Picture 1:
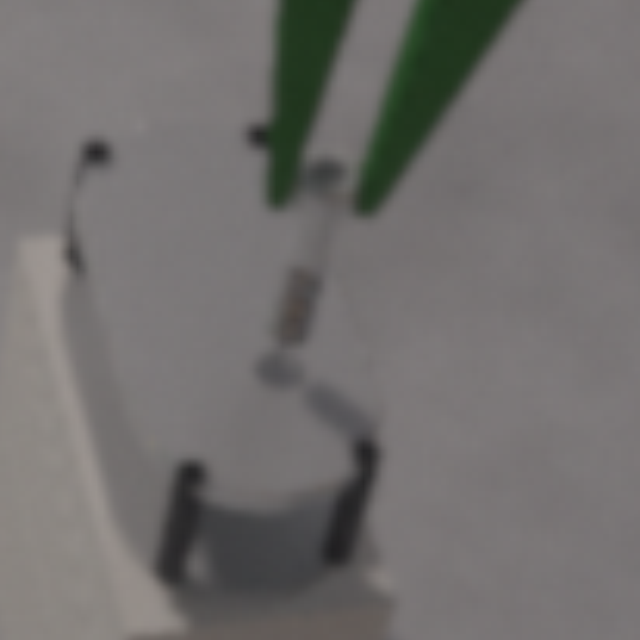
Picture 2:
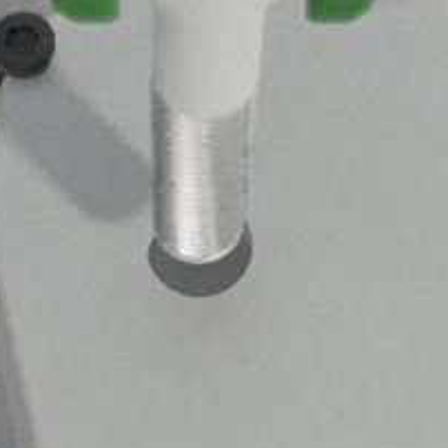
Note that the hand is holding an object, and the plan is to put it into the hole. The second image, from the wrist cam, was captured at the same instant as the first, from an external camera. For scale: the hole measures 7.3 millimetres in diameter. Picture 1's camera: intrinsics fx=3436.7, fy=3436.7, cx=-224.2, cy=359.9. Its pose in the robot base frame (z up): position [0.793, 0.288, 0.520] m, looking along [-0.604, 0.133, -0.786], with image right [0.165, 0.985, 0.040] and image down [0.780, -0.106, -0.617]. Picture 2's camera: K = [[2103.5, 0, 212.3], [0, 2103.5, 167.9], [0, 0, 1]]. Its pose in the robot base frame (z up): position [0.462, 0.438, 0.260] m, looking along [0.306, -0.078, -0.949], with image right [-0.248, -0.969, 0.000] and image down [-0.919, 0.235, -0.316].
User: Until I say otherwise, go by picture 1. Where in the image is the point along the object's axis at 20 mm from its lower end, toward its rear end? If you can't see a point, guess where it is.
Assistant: (307, 256)
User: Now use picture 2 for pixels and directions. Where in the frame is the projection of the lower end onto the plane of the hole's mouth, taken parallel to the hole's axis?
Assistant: (198, 256)
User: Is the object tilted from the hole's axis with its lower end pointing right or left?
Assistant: left
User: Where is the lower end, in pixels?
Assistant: (197, 222)
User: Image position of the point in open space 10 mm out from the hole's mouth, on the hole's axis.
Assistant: (198, 200)
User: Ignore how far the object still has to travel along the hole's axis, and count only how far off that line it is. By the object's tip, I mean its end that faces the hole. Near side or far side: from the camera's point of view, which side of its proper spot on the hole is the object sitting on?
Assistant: Near side
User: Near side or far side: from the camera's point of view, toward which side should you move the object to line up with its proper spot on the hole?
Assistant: Far side
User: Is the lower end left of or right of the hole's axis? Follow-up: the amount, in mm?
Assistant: 0 mm
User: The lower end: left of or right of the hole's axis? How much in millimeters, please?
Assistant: 0 mm
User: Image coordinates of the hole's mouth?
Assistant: (199, 245)
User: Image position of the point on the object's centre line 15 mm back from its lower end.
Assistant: (202, 119)
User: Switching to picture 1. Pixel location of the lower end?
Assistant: (289, 333)
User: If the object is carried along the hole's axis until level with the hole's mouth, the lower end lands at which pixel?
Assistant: (280, 366)
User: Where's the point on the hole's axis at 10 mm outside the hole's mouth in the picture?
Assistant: (291, 328)
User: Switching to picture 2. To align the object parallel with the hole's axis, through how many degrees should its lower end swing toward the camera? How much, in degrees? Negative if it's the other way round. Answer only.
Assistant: -6
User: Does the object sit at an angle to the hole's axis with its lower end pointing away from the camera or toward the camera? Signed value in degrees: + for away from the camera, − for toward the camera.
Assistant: -6
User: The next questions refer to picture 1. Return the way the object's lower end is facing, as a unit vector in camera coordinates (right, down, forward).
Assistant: [-0.01, 0.53, 0.85]
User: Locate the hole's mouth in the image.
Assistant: (280, 370)
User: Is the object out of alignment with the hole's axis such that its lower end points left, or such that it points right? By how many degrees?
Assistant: 0°
